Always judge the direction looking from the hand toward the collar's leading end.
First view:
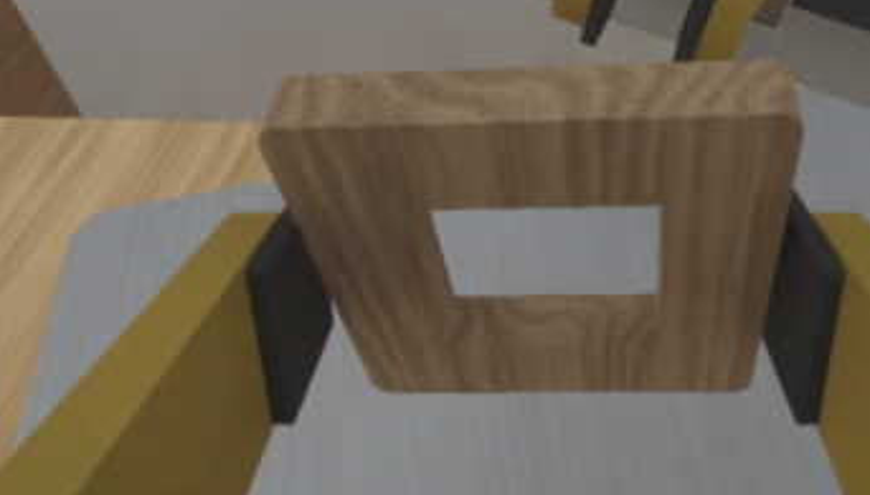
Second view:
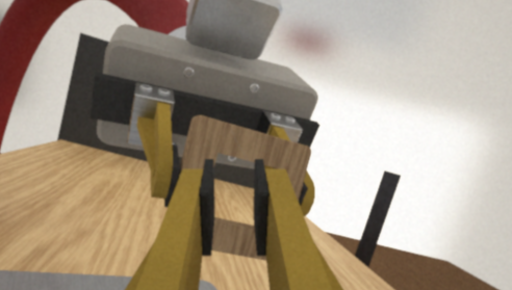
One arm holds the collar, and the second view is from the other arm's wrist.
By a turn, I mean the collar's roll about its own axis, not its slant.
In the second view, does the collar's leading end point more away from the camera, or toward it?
Toward
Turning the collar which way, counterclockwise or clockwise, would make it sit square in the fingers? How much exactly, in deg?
5° clockwise
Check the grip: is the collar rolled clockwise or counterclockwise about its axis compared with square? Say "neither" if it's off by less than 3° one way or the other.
Counterclockwise
